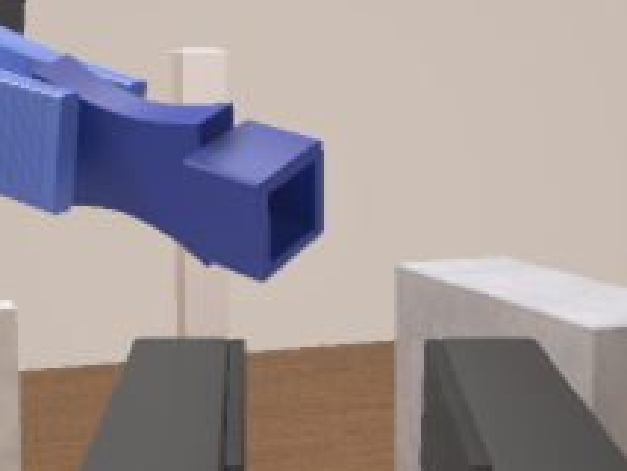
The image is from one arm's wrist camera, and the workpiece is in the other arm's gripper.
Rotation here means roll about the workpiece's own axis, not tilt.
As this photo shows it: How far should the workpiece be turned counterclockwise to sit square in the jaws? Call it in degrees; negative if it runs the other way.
-15.0
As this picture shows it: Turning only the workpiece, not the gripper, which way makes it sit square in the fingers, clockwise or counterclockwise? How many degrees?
clockwise, 15.0 degrees
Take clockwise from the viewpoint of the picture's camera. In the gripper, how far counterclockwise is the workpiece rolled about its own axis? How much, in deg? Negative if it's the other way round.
15.0
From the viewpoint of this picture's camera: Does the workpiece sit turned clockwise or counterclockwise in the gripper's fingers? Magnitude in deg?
counterclockwise, 15.0 degrees
